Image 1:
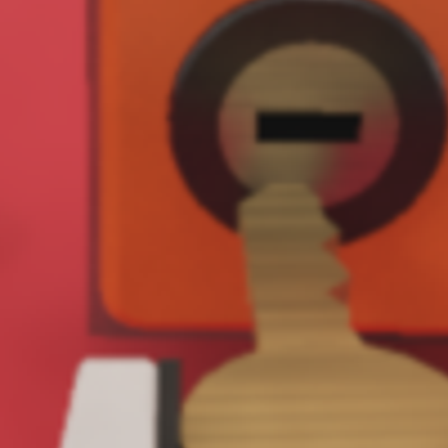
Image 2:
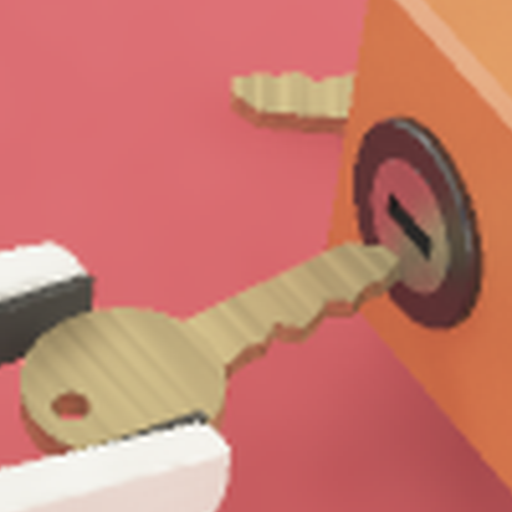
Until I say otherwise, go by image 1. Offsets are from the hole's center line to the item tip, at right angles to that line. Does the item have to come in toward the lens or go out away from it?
in
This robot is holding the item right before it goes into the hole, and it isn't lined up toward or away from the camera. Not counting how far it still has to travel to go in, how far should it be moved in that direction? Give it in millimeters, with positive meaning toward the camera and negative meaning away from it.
+5.7 mm
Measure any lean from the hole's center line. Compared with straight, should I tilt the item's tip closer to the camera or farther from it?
Farther from the camera.
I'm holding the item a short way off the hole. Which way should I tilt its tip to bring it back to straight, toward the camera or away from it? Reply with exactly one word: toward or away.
away
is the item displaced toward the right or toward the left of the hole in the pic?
toward the left
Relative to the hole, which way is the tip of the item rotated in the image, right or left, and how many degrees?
Left, 3 degrees
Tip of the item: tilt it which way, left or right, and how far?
3° to the right
